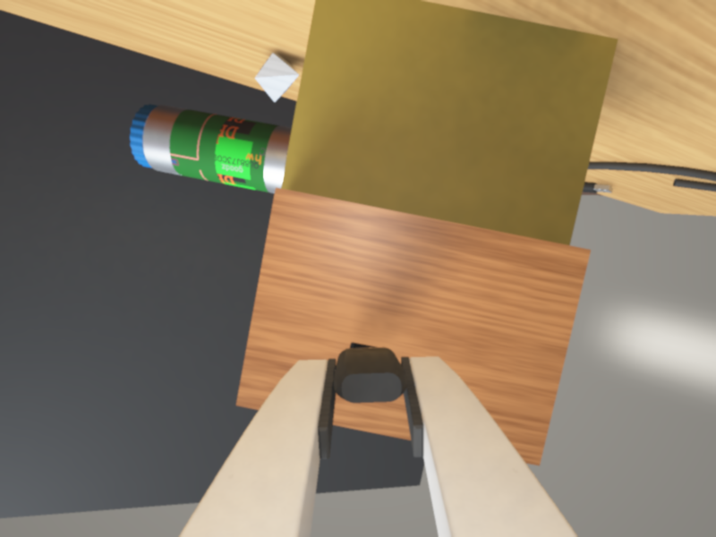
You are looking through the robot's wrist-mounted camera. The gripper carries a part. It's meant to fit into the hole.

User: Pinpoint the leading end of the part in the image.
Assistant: (365, 355)
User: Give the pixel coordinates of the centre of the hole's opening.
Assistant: (369, 353)
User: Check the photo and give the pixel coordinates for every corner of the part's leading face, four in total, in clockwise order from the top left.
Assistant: (345, 348), (385, 346), (385, 361), (345, 363)
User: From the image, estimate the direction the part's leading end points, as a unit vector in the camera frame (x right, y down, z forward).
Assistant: [0.00, 0.05, 1.00]
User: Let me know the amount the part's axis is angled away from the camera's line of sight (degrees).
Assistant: 9.1 degrees
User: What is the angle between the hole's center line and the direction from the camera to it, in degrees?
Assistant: 16.1 degrees
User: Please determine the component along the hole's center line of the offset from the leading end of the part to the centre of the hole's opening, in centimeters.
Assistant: 0.4 cm
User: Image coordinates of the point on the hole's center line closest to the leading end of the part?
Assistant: (369, 357)
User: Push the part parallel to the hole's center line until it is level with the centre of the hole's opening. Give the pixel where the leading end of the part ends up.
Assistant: (365, 351)
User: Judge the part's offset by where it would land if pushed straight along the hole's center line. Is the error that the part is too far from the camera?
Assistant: No
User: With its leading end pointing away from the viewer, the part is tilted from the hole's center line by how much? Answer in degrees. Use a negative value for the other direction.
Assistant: 7.2
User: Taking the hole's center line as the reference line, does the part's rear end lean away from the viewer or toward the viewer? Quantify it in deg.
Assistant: toward, 7.2 degrees
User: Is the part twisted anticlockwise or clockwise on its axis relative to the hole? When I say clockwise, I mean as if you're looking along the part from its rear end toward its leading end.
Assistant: anticlockwise
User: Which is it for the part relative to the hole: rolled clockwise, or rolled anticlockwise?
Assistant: anticlockwise
